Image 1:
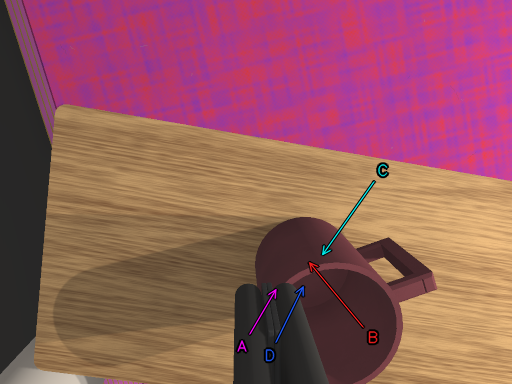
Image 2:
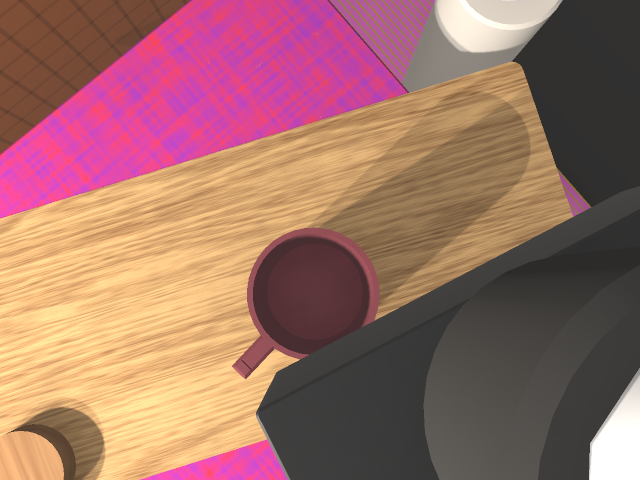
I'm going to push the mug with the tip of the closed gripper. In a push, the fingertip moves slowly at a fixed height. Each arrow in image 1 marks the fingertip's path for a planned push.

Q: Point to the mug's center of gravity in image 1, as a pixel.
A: [322, 284]
